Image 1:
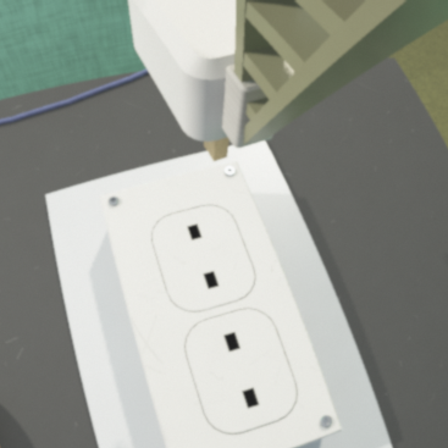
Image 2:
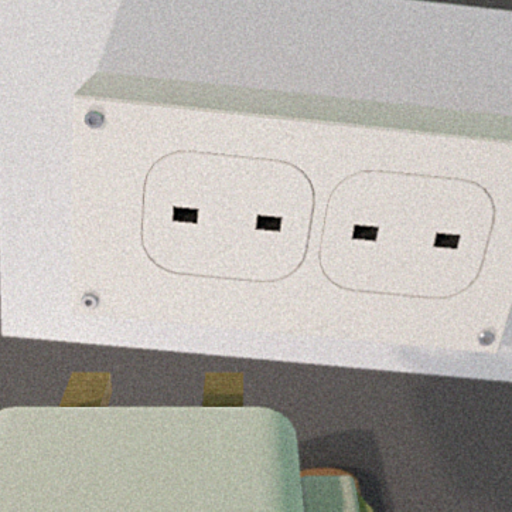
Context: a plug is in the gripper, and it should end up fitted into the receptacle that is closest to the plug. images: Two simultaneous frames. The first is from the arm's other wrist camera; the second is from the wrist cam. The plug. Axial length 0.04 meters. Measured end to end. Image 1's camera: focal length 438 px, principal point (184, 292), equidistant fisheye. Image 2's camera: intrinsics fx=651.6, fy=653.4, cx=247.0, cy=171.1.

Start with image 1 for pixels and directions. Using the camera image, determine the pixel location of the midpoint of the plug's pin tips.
(198, 124)

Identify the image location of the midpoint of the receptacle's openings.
(202, 255)

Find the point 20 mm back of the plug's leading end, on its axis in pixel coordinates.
(199, 70)

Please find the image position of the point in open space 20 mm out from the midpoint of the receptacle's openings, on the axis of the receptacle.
(203, 231)

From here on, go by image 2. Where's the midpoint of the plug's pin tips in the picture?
(158, 379)

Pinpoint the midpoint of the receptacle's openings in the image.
(227, 219)

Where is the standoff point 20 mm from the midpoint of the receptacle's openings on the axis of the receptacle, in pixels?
(224, 255)

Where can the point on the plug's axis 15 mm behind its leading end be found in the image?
(145, 447)

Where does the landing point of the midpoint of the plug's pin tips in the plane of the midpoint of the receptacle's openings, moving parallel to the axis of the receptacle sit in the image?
(190, 213)

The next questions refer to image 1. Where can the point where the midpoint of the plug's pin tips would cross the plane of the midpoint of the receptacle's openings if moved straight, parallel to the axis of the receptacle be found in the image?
(196, 234)

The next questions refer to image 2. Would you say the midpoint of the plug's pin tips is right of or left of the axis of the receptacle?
left

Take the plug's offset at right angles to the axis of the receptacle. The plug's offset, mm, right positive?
-10 mm

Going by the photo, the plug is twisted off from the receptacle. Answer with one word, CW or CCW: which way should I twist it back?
CW

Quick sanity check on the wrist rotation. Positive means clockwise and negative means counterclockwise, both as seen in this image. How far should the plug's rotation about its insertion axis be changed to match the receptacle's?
6.2°

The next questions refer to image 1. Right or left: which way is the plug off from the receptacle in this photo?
It's off to the left.

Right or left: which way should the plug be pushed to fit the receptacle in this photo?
It should be pushed to the right.
